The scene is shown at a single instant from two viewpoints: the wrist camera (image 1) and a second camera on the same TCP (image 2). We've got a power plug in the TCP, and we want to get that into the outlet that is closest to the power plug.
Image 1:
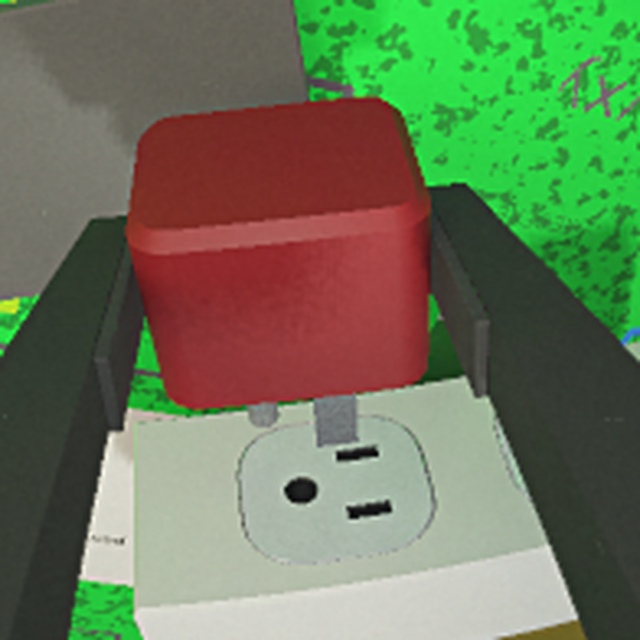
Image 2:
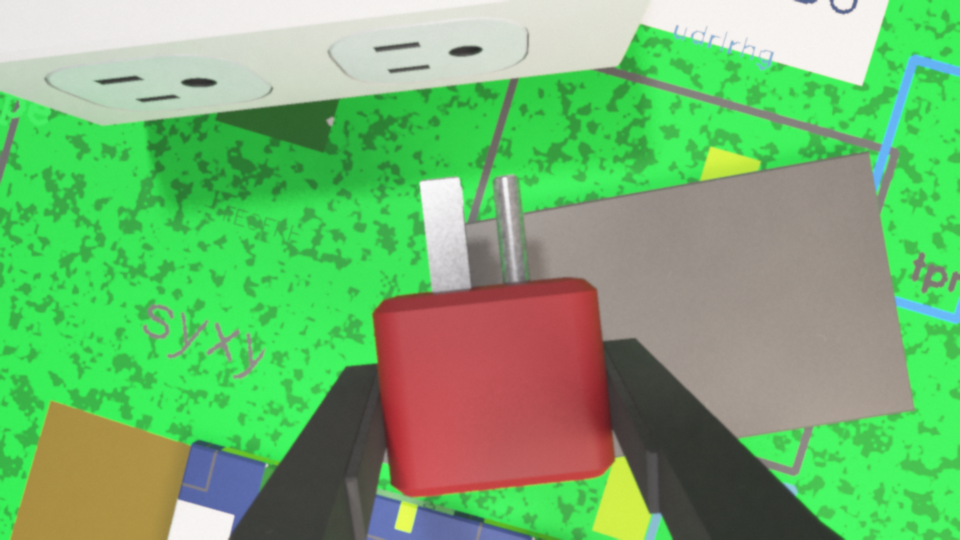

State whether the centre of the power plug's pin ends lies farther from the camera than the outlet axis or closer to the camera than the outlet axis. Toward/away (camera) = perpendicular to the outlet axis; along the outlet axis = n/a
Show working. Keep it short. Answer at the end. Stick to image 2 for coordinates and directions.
Image 2: tip at [471, 180], outlet at [432, 55]
Image 1: tip at [301, 415], outlet at [334, 485]
Let g be the gap along the axis, d the offset away from image 2's camera, and s the offset to the right in image 2
s ≈ 4.6 mm
In image 2 it looks 21.1 mm out along the axis: 0.95 g + 0.3 d - 0.01 s = 21.1
In image 1 it looks 11.7 mm out along the axis: 0.57 g + 0.82 d - 0.02 s = 11.7
Solving: g = 22.7 mm, d = -1.4 mm
Answer: Closer
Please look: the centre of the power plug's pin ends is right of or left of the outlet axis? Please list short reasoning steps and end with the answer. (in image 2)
Tip at [471, 180], outlet at [432, 55]
Gap along the axis ≈ 22.6 mm
Pushed straight in, it lands at [458, 50]
Its miss has a component of 26.5 px right
Scale that way ≈ 5.76 px/mm
Offset = 26.5 / 5.76 = 4.6 mm
Answer: Right
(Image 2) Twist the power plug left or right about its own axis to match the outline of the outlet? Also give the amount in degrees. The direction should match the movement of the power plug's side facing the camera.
Left, 3 degrees
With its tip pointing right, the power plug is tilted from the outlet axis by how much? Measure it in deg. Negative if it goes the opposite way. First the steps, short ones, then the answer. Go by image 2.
Tip at [471, 180]
30 mm back along its center line: [490, 352]
If it were straight, that would be at [488, 353]
The difference has a component of 1.3 px right
At about 5.79 px/mm, that's 1.3 / 5.79 = 0.2 mm
Its back end leans asin(0.2 / 30) = 0° that way
Answer: 0
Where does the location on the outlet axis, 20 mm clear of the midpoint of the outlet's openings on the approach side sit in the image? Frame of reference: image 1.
[330, 415]
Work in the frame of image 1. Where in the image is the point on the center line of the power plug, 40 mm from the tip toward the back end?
[279, 217]
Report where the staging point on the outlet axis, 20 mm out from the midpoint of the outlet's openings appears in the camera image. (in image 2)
[443, 169]
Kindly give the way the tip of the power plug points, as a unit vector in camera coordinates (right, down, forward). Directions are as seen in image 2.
[-0.11, -0.99, 0.00]
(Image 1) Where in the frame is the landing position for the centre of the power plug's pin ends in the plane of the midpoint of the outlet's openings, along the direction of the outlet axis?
[308, 494]
